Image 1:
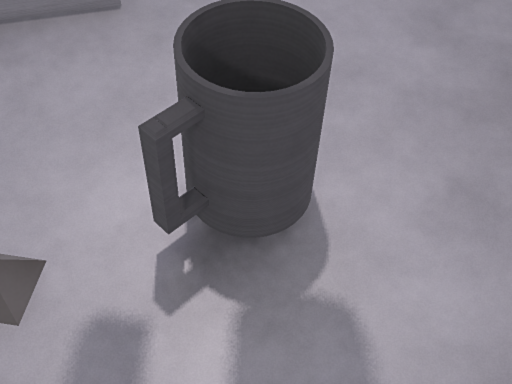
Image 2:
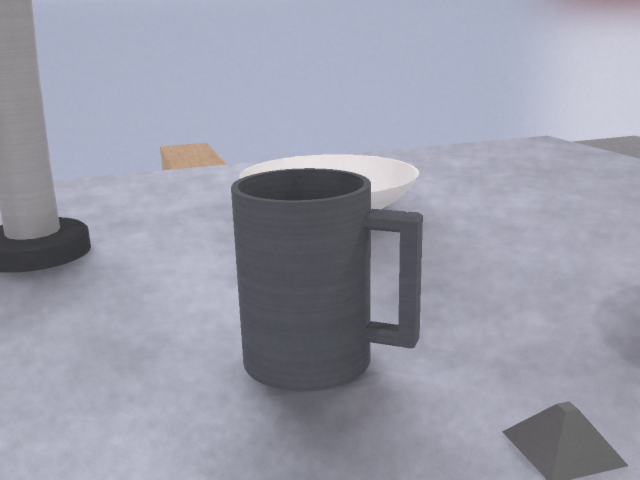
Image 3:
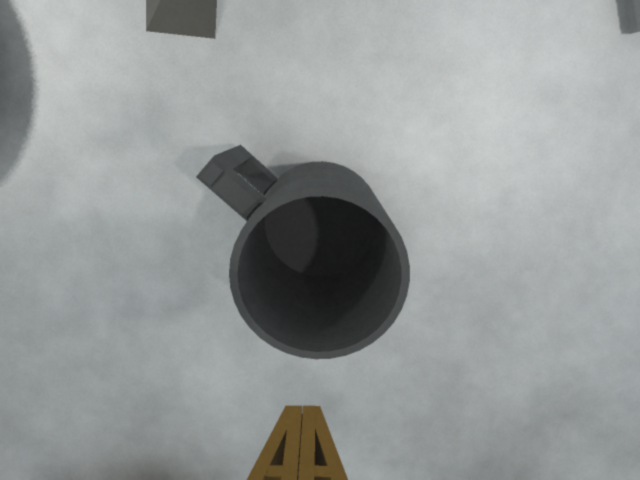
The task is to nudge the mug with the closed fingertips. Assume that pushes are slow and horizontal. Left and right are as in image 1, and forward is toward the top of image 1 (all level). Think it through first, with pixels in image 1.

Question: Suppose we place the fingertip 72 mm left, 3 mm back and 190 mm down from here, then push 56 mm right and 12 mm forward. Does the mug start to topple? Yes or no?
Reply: Center of mass: (242, 137)
Path: (130, 181) to (230, 168)
The push is 10 mm up, and the edge of the base is 43 mm past the center of mass.
Tipping takes table friction over about 4.3, and most tables have less.
Answer: No
